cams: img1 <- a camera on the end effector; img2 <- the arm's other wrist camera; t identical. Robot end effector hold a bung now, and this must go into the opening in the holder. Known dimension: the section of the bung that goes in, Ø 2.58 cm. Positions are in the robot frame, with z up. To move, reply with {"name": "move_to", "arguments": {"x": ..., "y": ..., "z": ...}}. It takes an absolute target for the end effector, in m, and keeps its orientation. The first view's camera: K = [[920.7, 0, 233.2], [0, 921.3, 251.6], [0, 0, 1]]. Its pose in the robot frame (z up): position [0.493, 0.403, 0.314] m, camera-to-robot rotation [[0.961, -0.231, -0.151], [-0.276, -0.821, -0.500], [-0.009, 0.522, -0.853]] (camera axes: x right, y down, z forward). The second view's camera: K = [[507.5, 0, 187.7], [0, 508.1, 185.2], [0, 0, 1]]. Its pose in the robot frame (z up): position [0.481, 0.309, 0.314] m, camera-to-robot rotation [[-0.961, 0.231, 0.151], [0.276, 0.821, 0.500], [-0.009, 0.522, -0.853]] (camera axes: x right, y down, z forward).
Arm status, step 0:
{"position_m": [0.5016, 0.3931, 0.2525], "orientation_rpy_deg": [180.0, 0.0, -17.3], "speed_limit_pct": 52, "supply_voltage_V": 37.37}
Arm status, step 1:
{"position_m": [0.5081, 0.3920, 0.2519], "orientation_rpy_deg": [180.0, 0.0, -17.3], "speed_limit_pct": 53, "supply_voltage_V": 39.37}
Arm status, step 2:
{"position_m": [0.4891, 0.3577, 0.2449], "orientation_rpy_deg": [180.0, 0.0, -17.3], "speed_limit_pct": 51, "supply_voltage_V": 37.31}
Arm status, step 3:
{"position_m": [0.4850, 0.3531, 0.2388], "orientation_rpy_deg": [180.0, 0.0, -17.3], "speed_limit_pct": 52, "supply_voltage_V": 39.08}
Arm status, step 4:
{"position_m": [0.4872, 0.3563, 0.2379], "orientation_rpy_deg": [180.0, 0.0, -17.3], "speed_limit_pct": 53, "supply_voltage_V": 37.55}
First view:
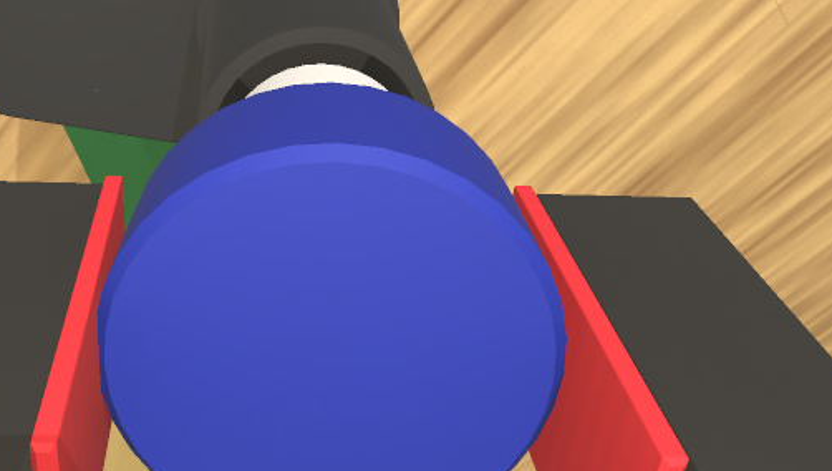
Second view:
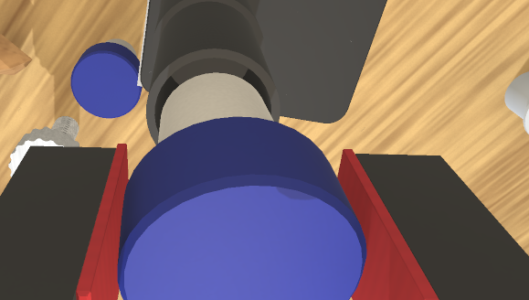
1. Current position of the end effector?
[0.4872, 0.3563, 0.2379]
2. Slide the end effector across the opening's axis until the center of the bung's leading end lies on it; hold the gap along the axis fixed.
{"name": "move_to", "arguments": {"x": 0.4872, "y": 0.3563, "z": 0.2379}}
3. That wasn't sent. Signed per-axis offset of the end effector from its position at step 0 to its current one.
[-0.0144, -0.0368, -0.0146]
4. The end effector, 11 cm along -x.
{"name": "move_to", "arguments": {"x": 0.3772, "y": 0.3563, "z": 0.2379}}
